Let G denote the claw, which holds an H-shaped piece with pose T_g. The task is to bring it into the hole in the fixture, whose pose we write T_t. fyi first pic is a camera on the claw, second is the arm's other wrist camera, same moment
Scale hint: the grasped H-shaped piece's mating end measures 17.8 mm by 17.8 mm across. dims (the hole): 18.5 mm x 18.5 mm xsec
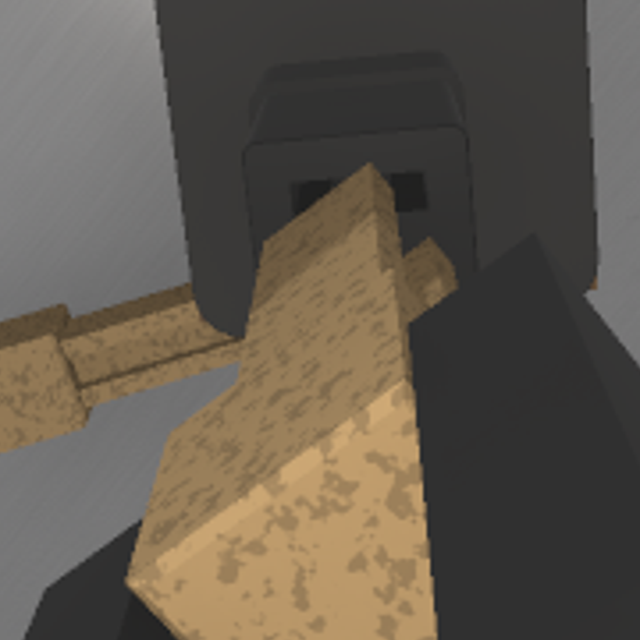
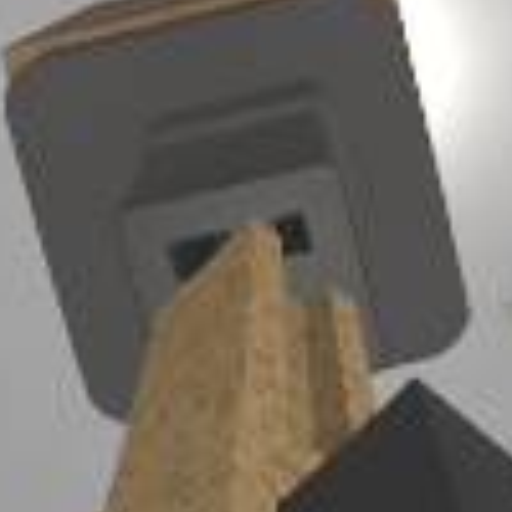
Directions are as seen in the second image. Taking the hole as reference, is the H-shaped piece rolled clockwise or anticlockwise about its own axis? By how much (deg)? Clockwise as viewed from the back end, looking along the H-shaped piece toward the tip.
33° anticlockwise

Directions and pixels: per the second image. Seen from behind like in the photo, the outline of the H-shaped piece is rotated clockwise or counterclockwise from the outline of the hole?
counterclockwise
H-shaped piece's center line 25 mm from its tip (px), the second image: [254, 385]
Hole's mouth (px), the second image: [251, 292]
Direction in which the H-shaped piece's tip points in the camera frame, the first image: [-0.01, -0.27, 0.96]
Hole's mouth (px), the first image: [363, 242]
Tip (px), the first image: [358, 252]
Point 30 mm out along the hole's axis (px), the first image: [364, 310]
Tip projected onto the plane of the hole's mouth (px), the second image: [257, 292]

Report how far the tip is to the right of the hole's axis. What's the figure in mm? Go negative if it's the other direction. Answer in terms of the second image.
1

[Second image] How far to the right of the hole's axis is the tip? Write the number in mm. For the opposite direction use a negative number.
1
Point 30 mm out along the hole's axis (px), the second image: [250, 380]
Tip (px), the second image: [257, 308]
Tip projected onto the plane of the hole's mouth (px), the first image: [358, 240]
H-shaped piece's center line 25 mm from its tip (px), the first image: [360, 311]
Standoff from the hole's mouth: 6 mm
